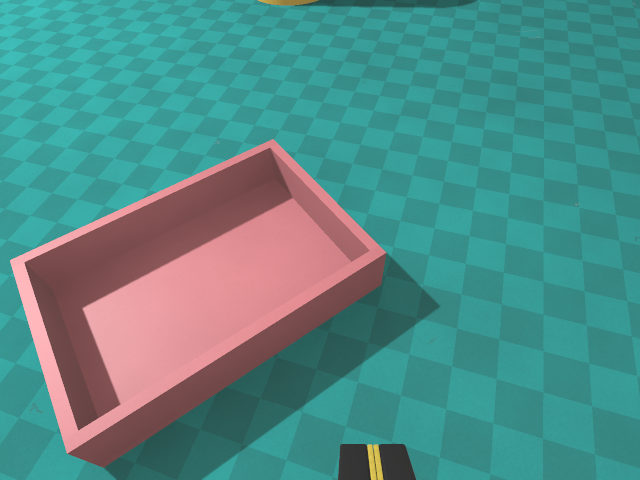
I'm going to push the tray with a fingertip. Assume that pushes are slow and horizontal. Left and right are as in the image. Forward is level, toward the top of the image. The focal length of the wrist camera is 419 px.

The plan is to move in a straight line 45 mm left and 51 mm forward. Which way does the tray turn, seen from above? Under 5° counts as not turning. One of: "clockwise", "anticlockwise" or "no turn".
no turn

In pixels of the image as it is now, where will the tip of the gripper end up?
(231, 309)
